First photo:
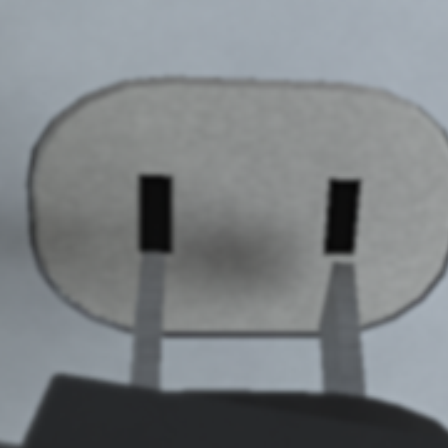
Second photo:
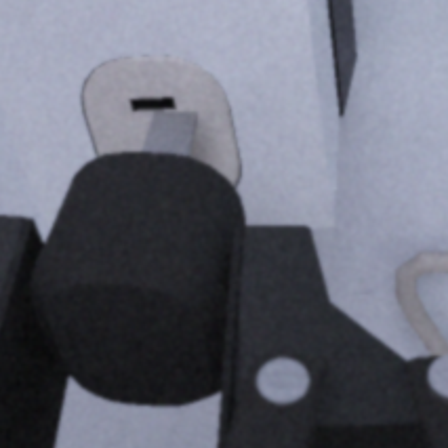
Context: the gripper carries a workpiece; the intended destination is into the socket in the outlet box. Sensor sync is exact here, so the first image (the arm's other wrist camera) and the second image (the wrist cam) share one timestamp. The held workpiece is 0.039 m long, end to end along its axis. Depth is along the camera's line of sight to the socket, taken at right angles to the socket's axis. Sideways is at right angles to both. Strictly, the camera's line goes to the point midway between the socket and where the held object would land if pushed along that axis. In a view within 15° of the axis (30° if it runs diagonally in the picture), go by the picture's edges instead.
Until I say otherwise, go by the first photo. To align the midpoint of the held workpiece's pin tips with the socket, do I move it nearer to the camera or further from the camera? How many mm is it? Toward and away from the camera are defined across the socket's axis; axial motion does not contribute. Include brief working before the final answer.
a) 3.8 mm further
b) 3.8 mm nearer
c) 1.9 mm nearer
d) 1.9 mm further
The first photo: tip at (244, 286), socket at (250, 216)
The second photo: tip at (180, 150), socket at (161, 138)
Let g be the gap along the axis, d the offset away from the first photo's camera, and s the offset to the right in the first photo
s ≈ -0.1 mm
In the first photo it looks 4.9 mm out along the axis: 0.65 g + 0.76 d = 4.9
In the second photo it looks 0.7 mm out along the axis: 0.63 g - 0.36 d - 0.69 s = 0.7
Solving: g = 3.1 mm, d = 3.8 mm
Final answer: b
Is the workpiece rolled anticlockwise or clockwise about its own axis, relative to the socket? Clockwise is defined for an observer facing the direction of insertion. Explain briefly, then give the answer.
Across its tip, its midline runs from (138, 281) to (346, 290)
Matched to the socket, that would run from (138, 288) to (347, 283)
So it's rolled about 5° clockwise
Final answer: clockwise
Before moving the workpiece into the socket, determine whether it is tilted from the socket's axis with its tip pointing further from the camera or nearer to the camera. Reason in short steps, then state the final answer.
If it were straight, the workpiece would be seen about 43° from end-on
It's seen about 46° from end-on
Its back end leans 46 - 43 = 3° further from the camera, so its tip points nearer to the camera
Final answer: nearer
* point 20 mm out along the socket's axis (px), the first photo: (240, 434)
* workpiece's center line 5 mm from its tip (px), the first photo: (245, 340)
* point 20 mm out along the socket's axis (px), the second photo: (130, 225)
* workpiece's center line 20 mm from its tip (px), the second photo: (158, 237)
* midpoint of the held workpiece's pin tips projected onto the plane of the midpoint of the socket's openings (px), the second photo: (184, 138)
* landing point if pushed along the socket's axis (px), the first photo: (246, 256)
